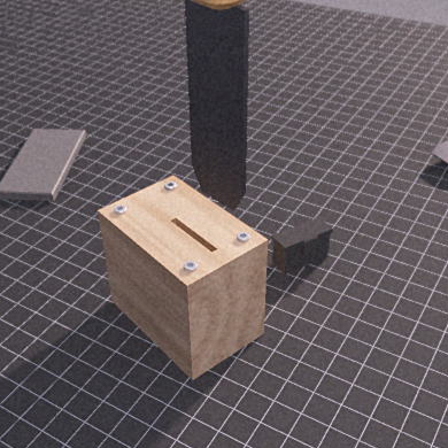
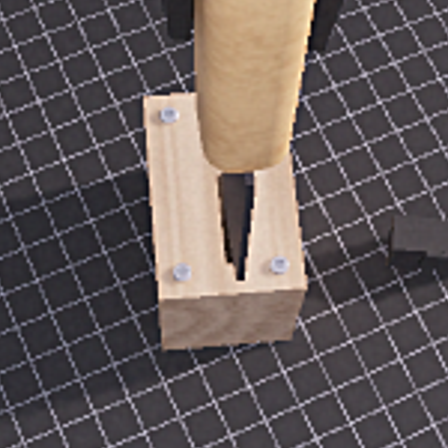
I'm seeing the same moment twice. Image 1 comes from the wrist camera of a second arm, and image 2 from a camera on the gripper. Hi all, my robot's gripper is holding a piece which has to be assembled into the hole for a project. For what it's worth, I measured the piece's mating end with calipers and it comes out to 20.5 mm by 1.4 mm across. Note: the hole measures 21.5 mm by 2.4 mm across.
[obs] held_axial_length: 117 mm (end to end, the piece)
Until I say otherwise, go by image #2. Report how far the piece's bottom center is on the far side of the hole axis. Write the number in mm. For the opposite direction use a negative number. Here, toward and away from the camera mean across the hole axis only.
-13.6

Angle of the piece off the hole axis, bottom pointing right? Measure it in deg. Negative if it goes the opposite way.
1

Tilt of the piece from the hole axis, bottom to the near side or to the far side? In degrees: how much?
Far side, 1 degree
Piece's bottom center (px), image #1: (218, 200)
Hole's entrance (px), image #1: (193, 234)
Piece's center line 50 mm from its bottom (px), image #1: (215, 32)
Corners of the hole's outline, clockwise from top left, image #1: (170, 220), (175, 217), (217, 249), (211, 252)
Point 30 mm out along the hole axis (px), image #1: (189, 154)
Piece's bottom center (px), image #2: (231, 244)
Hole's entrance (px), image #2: (226, 218)
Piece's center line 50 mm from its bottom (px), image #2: (239, 146)
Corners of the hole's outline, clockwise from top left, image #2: (216, 174), (227, 173), (236, 263), (225, 264)
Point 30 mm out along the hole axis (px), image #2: (231, 164)
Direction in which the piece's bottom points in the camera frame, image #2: [-0.03, 0.35, 0.94]
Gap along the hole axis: 21.1 mm
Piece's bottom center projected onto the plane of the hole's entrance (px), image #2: (228, 277)
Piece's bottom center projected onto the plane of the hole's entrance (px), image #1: (219, 256)
